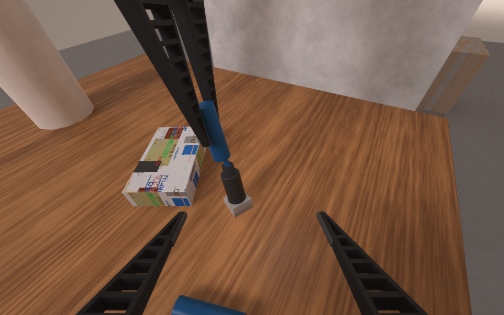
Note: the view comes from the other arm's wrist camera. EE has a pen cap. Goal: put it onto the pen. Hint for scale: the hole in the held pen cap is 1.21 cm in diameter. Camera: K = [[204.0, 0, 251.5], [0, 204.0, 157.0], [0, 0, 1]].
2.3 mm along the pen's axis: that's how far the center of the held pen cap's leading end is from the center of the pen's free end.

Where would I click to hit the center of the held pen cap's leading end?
(222, 156)

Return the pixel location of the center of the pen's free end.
(225, 159)

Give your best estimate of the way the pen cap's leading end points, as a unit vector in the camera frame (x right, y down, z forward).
[0.20, 0.78, 0.59]

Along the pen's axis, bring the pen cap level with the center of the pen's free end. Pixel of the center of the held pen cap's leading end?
(222, 159)

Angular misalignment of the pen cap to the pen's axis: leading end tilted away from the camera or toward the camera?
Away

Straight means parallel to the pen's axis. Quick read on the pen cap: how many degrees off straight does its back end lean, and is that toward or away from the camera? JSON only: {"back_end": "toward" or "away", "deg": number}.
{"back_end": "toward", "deg": 5}

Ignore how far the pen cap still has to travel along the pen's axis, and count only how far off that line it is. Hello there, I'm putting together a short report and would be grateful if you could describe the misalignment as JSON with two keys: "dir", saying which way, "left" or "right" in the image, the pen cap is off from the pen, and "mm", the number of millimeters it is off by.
{"dir": "left", "mm": 2}

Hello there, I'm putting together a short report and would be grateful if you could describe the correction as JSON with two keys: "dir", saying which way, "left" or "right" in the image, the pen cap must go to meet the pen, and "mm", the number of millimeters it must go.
{"dir": "right", "mm": 2}

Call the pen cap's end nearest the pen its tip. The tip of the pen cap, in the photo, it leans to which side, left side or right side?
right

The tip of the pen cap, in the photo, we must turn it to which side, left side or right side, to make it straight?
left
